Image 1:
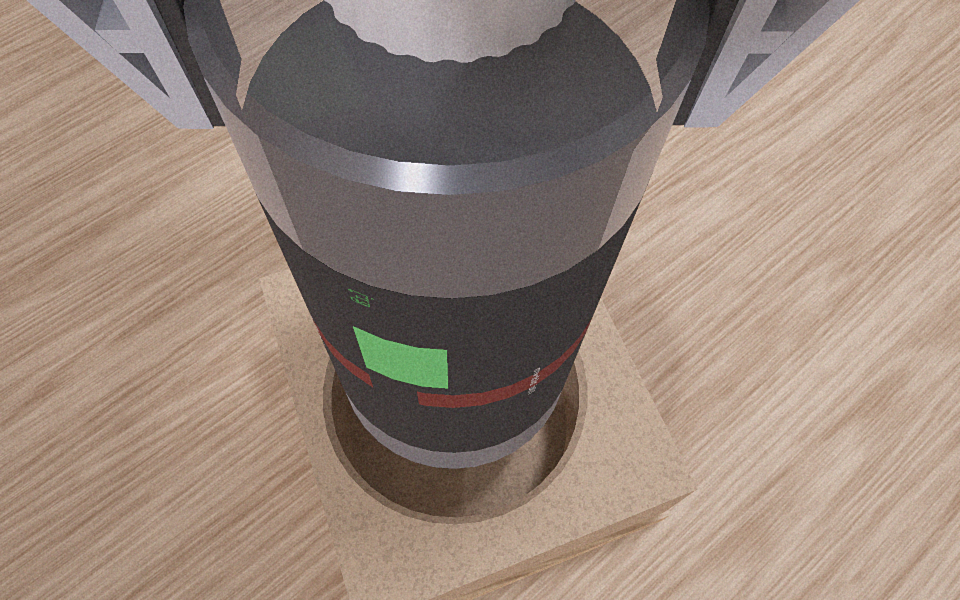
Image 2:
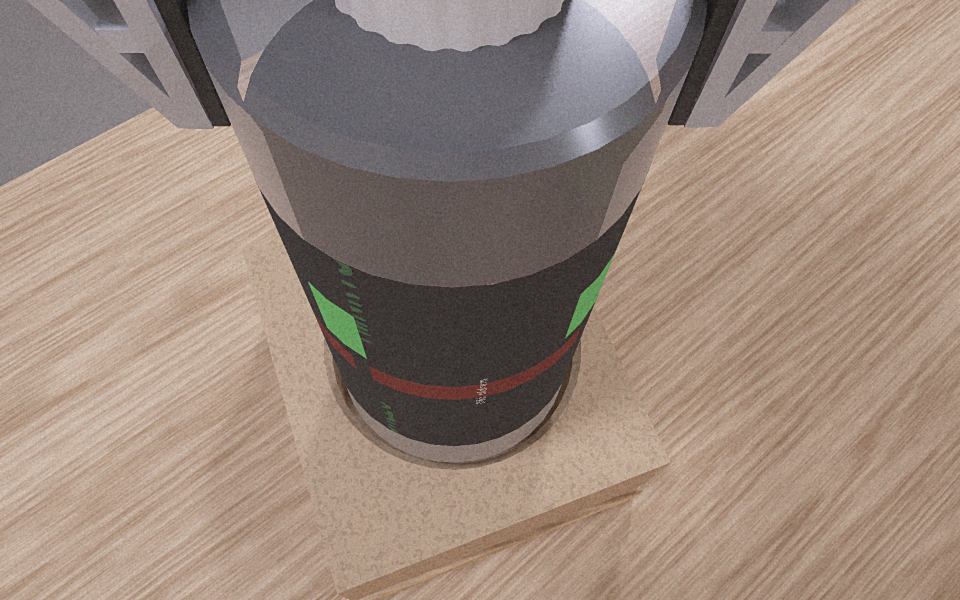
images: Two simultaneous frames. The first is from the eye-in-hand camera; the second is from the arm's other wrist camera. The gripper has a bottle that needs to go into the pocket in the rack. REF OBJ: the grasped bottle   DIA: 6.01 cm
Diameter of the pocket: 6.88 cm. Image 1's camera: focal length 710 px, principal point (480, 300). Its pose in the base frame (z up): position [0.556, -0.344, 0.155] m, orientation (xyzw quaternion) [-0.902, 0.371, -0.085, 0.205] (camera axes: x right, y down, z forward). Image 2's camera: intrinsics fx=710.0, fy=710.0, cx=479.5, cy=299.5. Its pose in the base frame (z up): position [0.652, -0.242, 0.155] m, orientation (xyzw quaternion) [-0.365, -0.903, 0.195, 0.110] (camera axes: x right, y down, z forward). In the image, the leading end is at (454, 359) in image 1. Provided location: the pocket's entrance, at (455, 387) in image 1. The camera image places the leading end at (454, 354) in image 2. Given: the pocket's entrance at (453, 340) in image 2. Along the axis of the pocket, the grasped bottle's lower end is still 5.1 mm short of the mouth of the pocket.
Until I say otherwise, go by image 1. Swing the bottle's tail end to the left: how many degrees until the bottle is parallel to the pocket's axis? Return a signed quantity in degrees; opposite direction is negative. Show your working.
Leading end at (454, 359)
50 mm back along its center line: (453, 274)
If it were straight, that would be at (446, 274)
The difference has a component of 6.7 px to the right
At about 4.79 px/mm, that's 6.7 / 4.79 = 1.4 mm
Its tail end leans asin(1.4 / 50) = 2° that way, so its leading end points to the left
Final answer: 2
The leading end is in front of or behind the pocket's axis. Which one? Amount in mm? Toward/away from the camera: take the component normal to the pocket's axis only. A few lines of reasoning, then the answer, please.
Image 1: leading end at (454, 359), pocket at (455, 387)
Image 2: leading end at (454, 354), pocket at (453, 340)
Let g be the gap along the axis, d the offset away from image 1's camera, and s the offset to the right in image 1
s ≈ 0.5 mm
In image 1 it looks 7.4 mm out along the axis: 0.32 g + 0.95 d = 7.4
In image 2 it looks -3.7 mm out along the axis: 0.38 g - 0.91 d - 0.13 s = -3.7
Solving: g = 5.0 mm, d = 6.1 mm
Final answer: 6.1 mm behind
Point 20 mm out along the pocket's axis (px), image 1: (452, 361)
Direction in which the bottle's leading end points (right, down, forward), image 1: [-0.03, 0.43, 0.90]
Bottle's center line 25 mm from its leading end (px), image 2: (454, 316)
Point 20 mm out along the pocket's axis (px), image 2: (455, 311)
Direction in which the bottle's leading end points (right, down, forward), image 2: [-0.03, 0.43, 0.90]
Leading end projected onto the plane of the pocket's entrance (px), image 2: (454, 361)
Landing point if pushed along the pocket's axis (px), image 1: (455, 366)
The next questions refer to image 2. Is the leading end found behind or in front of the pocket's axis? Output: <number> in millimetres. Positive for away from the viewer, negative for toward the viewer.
-6.1
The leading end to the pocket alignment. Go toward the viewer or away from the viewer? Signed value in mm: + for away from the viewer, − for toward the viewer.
6.1
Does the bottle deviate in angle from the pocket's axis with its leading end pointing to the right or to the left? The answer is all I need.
Right
